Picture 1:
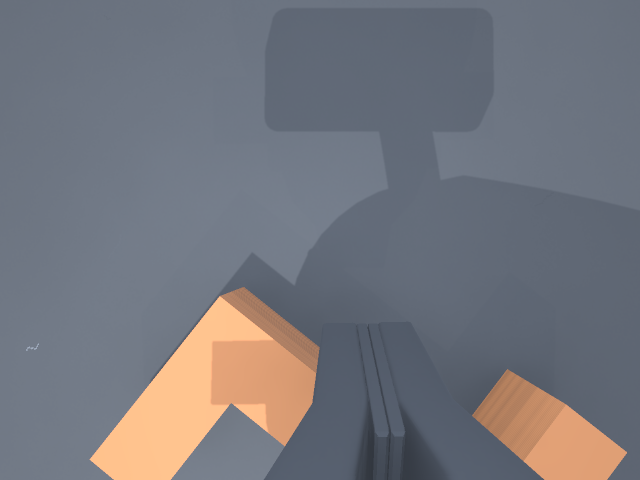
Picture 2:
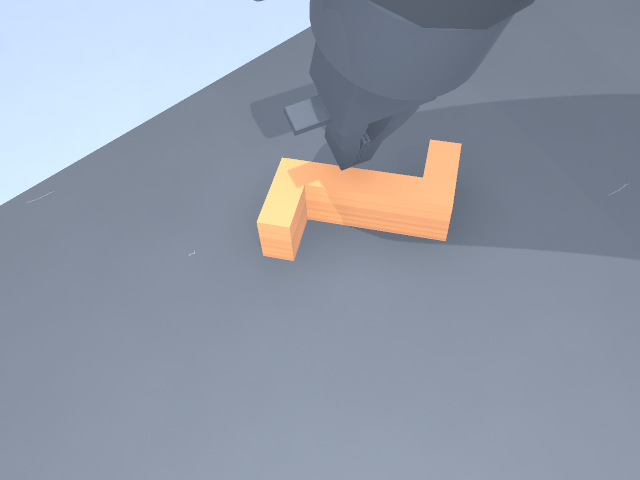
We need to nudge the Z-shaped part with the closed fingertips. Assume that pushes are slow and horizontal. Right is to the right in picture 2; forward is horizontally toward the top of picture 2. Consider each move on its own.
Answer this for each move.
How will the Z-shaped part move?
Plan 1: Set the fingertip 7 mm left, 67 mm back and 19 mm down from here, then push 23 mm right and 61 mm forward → It slides along with almost no turn.
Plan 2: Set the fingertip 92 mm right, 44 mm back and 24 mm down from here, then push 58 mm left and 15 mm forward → It slides along with almost no turn.
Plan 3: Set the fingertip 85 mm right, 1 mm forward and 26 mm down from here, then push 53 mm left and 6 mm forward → It slides, and turns counterclockwise by about 20° (seen from above).
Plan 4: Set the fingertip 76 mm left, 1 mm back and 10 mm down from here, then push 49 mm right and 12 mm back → It slides along with almost no turn.
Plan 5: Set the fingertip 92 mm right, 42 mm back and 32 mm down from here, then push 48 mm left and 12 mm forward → It slides along with almost no turn.
